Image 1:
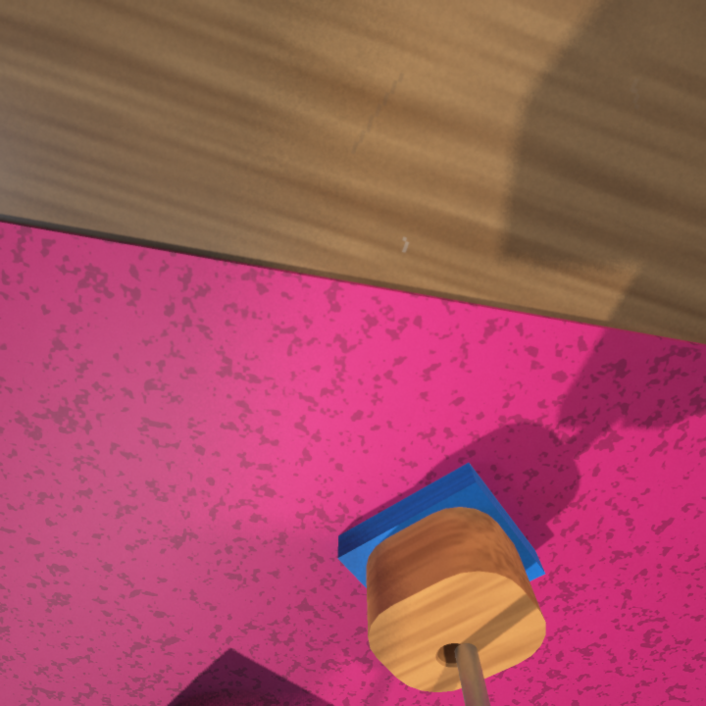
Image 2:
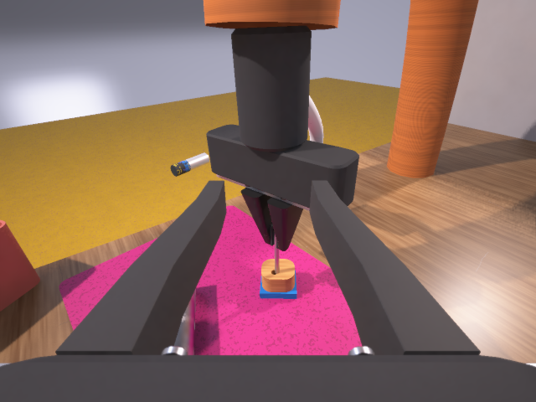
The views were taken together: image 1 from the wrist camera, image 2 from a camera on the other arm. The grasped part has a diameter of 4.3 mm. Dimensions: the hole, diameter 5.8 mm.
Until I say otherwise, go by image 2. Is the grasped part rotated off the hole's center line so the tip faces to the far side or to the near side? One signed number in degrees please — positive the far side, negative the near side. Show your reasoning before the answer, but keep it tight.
If it were straight, the grasped part would be seen about 45° from end-on
It's seen about 45° from end-on
Its back end leans 45 - 45 = 0°
So: 0

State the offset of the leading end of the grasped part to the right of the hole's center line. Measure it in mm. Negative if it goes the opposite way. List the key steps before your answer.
Tip at [277, 271], hole at [274, 271]
Gap along the axis ≈ 0.1 mm
Pushed straight in, it lands at [277, 272]
Its miss has a component of 2.8 px right
Scale that way ≈ 1.08 px/mm
Offset = 2.8 / 1.08 = 2.6 mm
So: 2.6
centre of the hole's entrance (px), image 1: [453, 655]
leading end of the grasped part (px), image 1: [465, 651]
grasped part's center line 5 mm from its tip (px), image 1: [471, 676]
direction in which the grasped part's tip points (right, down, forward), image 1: [0.00, -0.39, 0.92]
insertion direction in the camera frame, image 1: [0.00, -0.39, 0.92]
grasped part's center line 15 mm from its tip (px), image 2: [276, 259]
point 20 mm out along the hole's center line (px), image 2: [273, 255]
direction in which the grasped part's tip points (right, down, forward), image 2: [0.04, 0.86, 0.52]
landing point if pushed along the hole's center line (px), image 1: [465, 650]

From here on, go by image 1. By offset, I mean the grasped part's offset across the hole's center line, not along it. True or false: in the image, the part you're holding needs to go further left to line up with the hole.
True
